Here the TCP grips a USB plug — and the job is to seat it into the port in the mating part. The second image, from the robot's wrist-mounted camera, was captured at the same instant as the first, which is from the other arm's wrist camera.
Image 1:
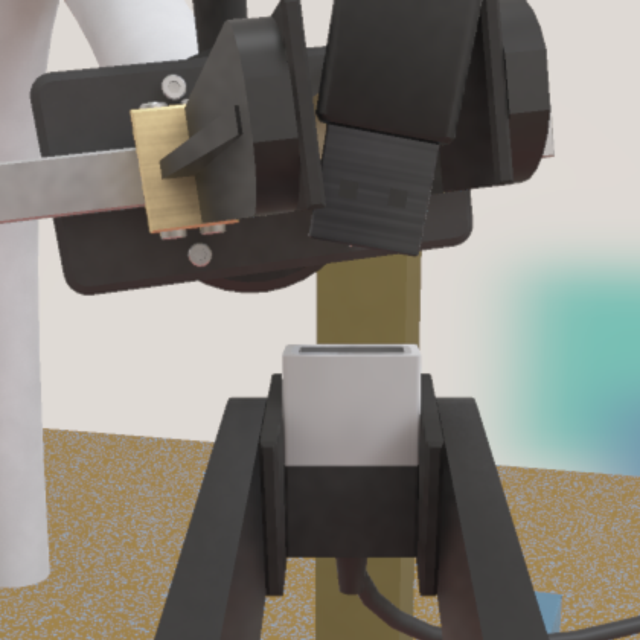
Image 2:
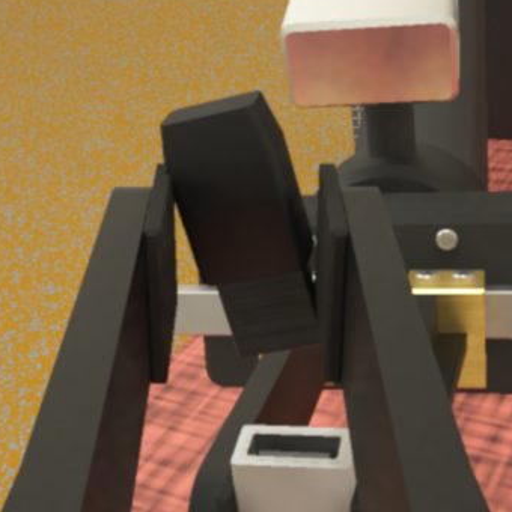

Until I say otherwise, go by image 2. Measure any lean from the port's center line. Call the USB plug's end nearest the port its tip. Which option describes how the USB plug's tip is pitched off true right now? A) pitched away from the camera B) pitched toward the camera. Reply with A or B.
B
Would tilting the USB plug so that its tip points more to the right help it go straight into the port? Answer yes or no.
no
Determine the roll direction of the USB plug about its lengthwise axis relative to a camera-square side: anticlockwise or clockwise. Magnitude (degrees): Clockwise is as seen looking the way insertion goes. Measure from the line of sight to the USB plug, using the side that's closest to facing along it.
17° clockwise
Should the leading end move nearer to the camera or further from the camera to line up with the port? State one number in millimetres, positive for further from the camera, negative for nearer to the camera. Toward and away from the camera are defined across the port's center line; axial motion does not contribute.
-6
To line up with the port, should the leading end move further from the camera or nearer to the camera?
Nearer
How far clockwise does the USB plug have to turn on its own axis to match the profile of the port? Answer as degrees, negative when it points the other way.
1
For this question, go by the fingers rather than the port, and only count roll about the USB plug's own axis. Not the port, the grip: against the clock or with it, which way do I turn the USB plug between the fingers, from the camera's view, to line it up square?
against
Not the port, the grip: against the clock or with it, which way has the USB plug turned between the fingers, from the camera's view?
with
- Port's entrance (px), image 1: (351, 350)
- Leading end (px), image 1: (362, 246)
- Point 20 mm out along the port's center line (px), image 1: (351, 175)
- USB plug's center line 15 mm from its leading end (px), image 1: (388, 103)
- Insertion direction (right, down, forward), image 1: [0.00, 0.97, 0.25]
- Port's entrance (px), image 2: (294, 446)
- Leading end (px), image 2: (284, 343)
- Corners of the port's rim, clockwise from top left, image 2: (253, 433), (342, 436), (337, 459), (246, 455)
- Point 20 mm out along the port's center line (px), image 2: (279, 318)
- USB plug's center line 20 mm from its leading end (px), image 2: (242, 210)
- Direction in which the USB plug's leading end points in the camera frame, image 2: [0.28, 0.90, 0.35]
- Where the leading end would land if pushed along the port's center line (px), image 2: (292, 419)
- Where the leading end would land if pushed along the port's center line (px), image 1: (362, 358)
